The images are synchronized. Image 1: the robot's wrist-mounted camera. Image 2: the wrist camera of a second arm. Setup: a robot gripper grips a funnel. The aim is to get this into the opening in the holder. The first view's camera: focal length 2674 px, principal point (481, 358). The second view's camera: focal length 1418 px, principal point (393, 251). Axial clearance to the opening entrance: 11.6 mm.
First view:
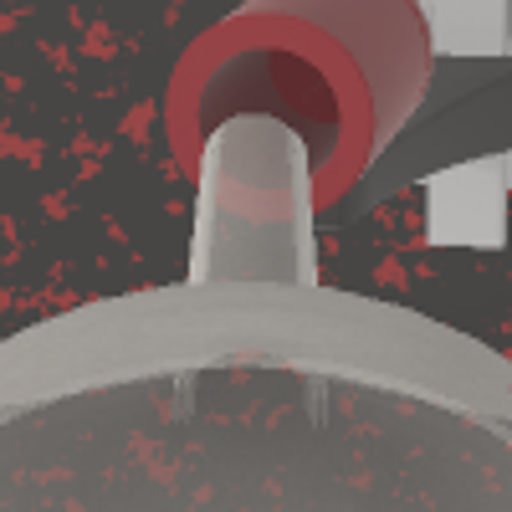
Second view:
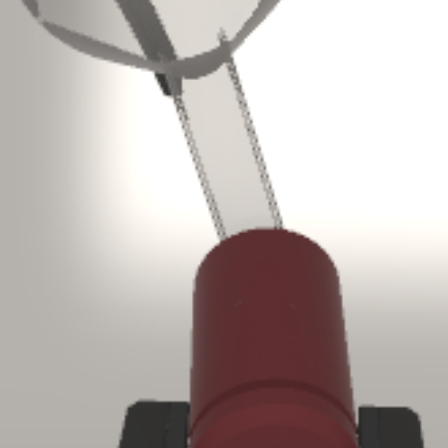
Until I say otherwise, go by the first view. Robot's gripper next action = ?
Swing the funnel's tail end 11 deg left and 12 deg up in the image, pivoting on its tip. Shift the funnel 1.0 mm left and 1.8 mm up in the image. Then push it straight in.
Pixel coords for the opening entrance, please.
(268, 119)
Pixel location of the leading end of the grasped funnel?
(255, 161)
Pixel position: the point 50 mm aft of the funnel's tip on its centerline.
(249, 417)
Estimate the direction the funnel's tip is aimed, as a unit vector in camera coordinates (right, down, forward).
[-0.07, -0.47, 0.88]
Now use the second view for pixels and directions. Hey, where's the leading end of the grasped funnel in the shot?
(253, 239)
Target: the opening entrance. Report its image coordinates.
(267, 288)
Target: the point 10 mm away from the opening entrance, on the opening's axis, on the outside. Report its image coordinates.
(265, 251)
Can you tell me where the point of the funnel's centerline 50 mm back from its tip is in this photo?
(192, 46)
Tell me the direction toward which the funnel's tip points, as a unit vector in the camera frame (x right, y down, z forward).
[0.28, 0.69, -0.67]
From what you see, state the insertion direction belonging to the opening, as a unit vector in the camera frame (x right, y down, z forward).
[0.10, 0.54, -0.83]
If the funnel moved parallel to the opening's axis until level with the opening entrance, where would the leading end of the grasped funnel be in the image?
(254, 282)
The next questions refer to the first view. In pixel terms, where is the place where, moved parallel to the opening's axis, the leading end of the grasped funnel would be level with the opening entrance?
(279, 137)
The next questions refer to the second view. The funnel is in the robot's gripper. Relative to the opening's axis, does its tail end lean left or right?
left
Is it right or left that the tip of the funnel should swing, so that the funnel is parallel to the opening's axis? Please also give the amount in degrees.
left, 11 deg
